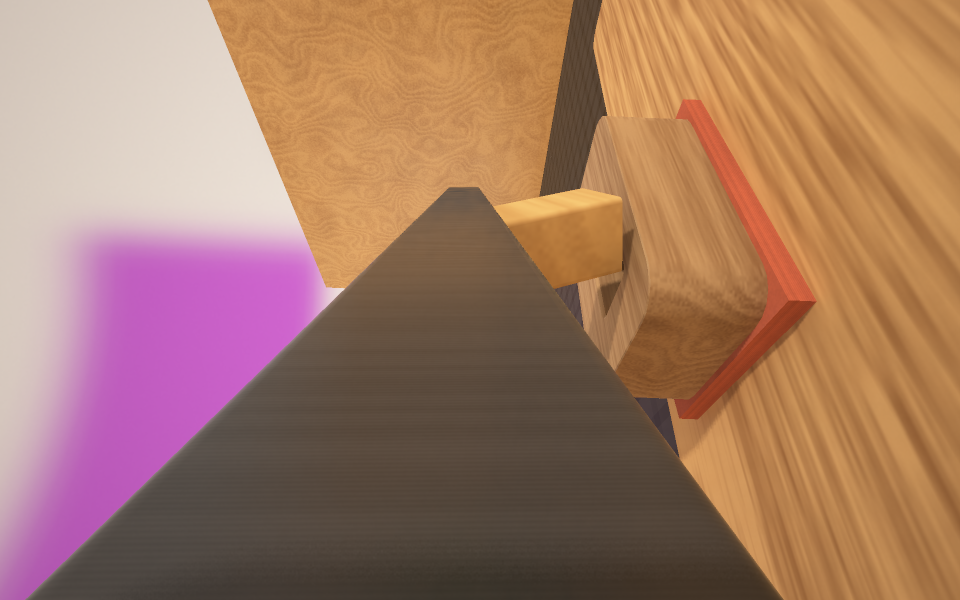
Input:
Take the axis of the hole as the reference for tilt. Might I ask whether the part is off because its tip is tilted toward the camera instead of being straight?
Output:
No
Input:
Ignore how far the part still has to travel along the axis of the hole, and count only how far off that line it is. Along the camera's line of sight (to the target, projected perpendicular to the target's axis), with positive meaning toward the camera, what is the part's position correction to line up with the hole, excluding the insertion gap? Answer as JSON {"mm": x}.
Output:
{"mm": -15.4}
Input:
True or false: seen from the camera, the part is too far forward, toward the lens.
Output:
True
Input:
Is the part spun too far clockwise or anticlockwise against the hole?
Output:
anticlockwise
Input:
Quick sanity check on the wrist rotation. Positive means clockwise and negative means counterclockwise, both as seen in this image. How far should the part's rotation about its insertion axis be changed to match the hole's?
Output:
29°
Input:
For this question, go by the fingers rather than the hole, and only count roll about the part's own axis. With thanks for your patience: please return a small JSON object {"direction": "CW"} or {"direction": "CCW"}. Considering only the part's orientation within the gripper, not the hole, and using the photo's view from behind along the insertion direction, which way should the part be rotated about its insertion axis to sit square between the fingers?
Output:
{"direction": "CW"}
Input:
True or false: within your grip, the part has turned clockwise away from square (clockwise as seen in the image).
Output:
False
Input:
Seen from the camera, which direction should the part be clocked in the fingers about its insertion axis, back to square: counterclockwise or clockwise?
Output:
clockwise
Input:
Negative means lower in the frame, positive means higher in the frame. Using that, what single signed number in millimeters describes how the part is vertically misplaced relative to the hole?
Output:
+12.1 mm
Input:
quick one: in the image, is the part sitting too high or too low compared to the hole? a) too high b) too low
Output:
a
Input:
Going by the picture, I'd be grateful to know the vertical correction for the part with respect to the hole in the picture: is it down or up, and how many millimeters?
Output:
Down, 12.1 mm
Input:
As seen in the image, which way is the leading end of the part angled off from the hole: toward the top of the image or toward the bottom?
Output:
top
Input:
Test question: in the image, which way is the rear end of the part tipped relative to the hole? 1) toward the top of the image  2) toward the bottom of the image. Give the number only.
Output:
2
